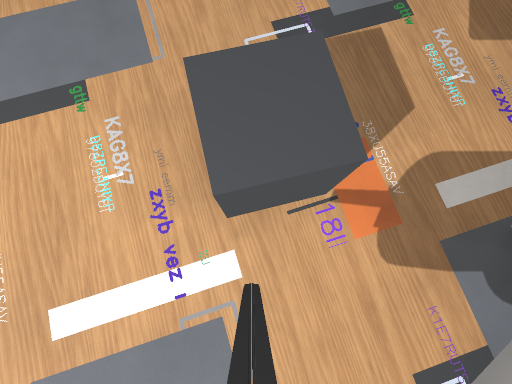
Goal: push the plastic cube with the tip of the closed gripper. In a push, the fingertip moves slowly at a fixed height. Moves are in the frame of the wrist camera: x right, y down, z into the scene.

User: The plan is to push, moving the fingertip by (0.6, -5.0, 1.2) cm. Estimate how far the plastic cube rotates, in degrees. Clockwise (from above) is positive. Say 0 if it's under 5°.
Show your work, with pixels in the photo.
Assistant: The push goes from (251, 288) to (265, 158).
In the photo, it goes mostly up.
The center of mass is at (267, 138). Projected to the push's height, it's at (270, 116).
The push's line passes through the center of mass.
Pushing up, through the center of mass, slides it with almost no turn.
Answer: 0

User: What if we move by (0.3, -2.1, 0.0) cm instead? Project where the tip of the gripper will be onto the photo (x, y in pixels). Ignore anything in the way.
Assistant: (259, 232)

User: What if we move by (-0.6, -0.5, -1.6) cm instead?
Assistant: (233, 288)
